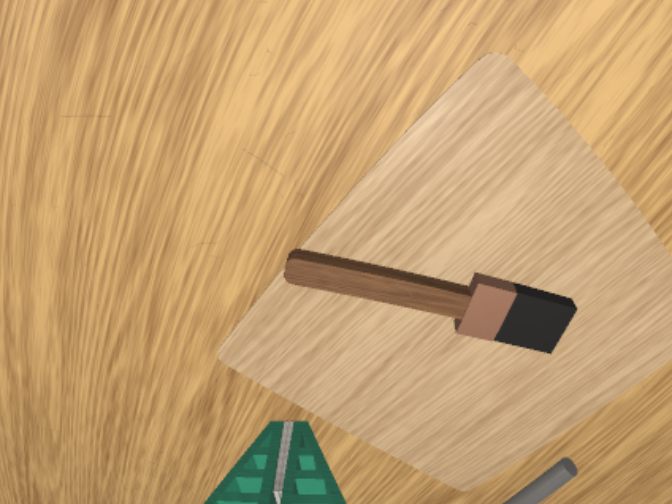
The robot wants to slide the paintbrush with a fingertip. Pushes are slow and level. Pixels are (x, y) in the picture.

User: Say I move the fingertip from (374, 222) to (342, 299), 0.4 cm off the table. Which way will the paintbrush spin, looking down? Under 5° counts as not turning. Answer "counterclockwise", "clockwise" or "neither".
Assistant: counterclockwise
